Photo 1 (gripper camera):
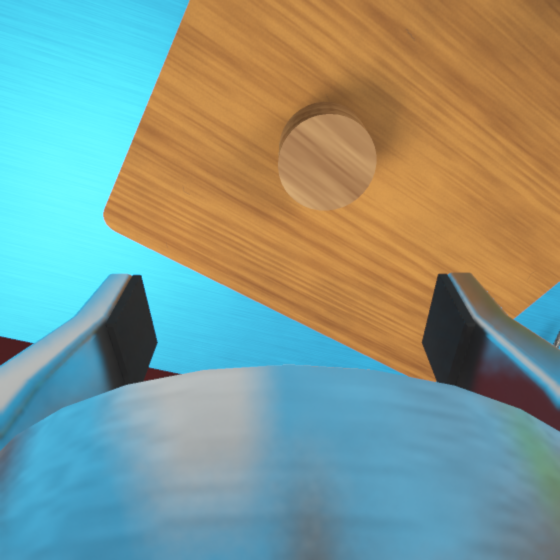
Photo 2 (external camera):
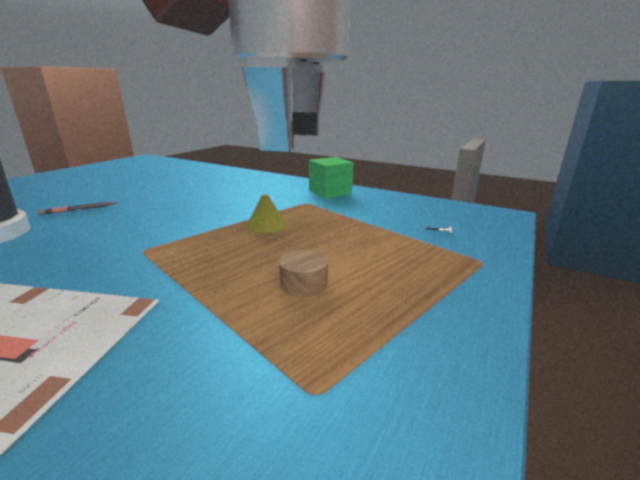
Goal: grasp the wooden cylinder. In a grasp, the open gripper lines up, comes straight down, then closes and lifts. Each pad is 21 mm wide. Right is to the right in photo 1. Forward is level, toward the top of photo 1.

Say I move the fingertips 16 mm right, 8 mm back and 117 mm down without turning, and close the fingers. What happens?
It's held firmly, and lifts cleanly.

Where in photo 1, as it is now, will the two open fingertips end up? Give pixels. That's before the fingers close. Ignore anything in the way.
[251, 173] and [390, 172]

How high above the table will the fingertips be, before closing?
17 mm

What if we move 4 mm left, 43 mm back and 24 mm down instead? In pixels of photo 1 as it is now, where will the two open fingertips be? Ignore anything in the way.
[180, 364] and [372, 364]

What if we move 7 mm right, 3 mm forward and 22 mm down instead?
[193, 251] and [432, 250]

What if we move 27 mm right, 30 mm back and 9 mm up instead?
[264, 422] and [520, 423]

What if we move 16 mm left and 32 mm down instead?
[128, 244] and [346, 243]
